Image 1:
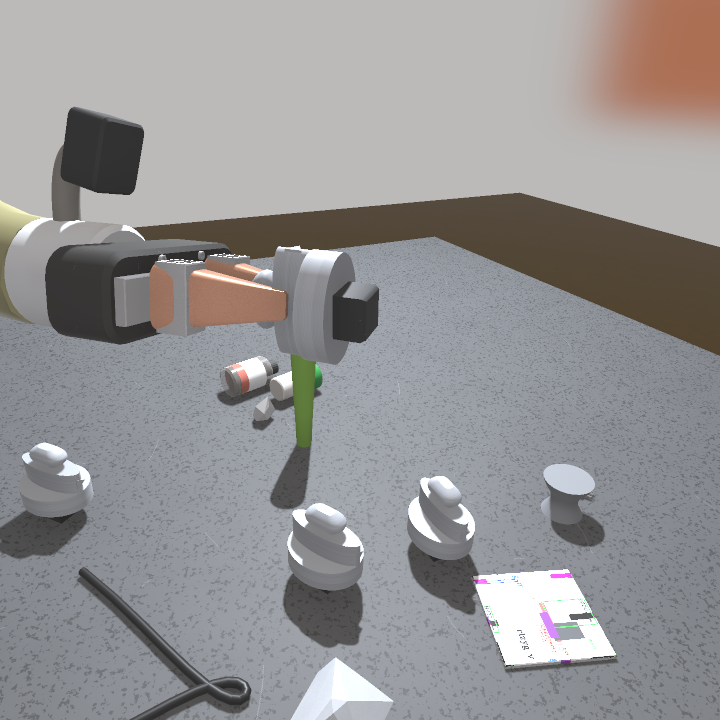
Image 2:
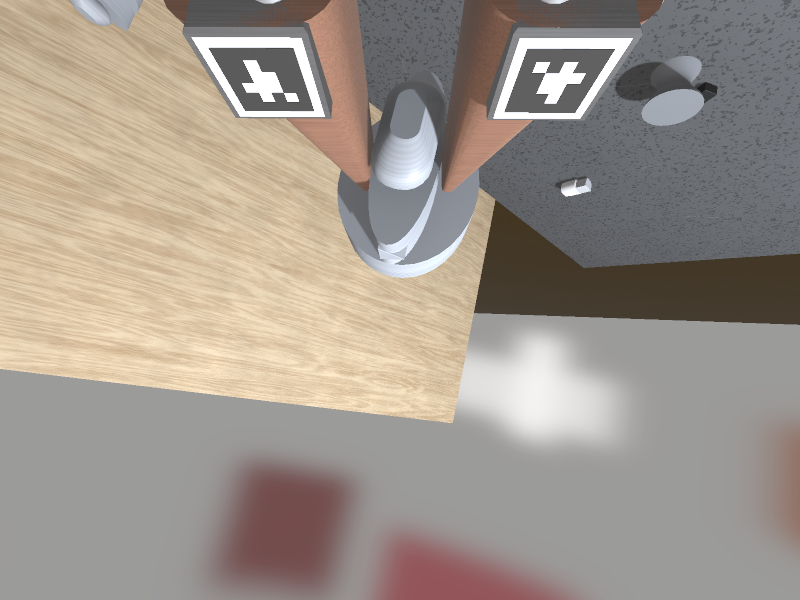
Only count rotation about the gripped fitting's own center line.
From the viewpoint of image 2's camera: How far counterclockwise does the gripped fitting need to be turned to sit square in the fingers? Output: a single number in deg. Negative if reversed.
12
